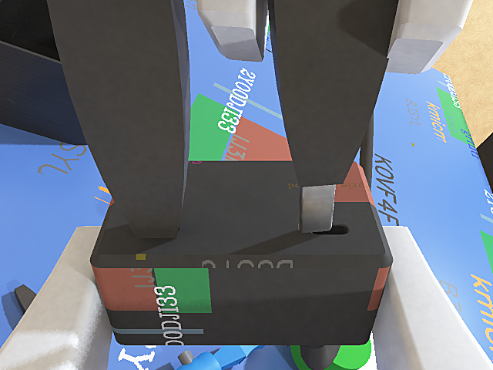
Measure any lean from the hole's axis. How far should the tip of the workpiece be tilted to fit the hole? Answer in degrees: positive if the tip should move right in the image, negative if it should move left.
-3°
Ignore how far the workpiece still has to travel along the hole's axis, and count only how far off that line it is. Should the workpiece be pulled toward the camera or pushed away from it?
pushed
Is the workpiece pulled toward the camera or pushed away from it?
pulled
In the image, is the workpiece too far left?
Yes
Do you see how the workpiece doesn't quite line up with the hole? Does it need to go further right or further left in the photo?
It needs to go further right.
